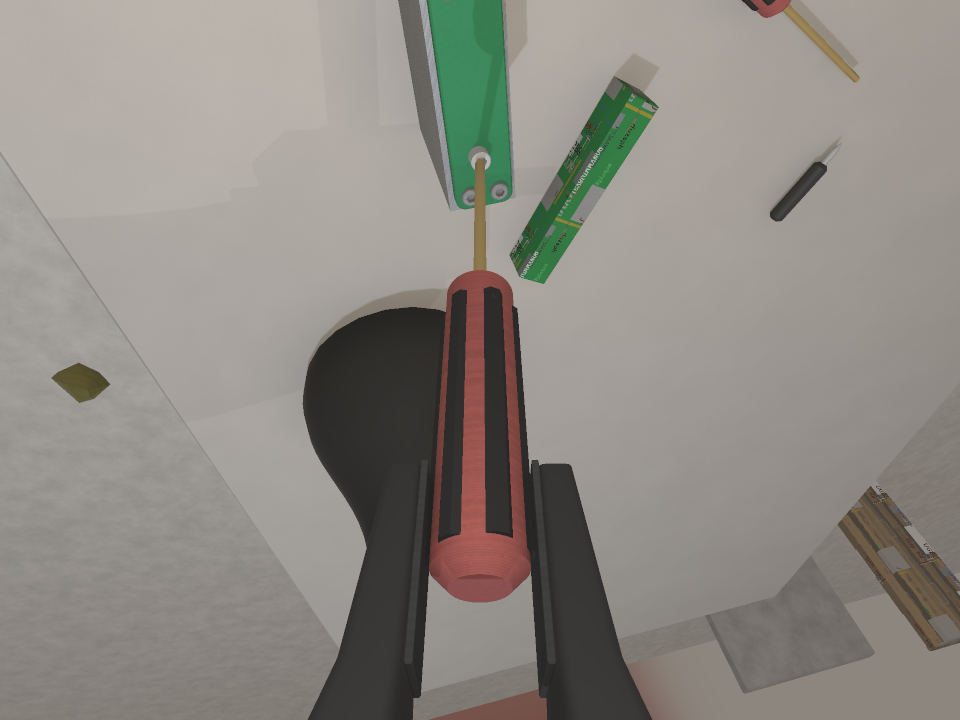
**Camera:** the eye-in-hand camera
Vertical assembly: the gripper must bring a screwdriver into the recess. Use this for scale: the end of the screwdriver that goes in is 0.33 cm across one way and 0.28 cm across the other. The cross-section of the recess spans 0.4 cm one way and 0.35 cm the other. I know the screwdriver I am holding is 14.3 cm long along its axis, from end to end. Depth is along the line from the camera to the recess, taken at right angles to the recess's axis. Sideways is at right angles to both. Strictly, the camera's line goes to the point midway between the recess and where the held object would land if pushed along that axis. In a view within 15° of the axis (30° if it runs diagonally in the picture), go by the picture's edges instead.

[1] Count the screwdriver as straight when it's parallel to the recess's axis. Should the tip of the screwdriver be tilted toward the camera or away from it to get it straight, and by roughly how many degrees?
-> Toward the camera, 7°

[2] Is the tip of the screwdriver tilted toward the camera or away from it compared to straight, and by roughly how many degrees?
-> Away from the camera, 7°

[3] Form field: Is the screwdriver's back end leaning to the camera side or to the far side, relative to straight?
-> The back end leans 7° to the camera side.

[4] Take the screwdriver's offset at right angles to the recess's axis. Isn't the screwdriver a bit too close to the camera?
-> Yes

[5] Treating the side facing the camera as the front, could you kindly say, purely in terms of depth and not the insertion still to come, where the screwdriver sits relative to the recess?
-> In front of it

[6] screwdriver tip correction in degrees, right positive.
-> -11

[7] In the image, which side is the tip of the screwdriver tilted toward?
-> Right

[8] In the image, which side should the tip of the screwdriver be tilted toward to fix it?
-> Left
